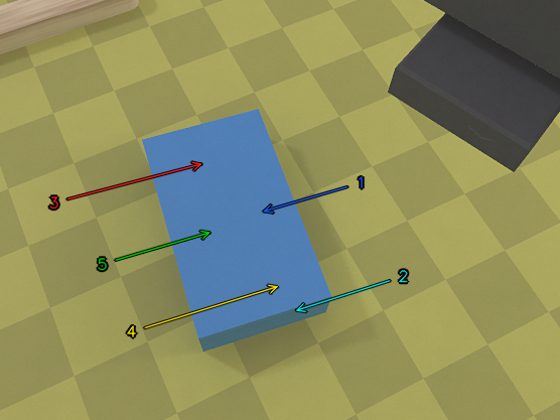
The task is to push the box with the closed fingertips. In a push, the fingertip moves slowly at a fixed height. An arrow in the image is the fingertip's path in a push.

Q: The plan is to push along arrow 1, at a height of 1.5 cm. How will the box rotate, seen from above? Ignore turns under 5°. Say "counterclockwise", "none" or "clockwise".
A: none
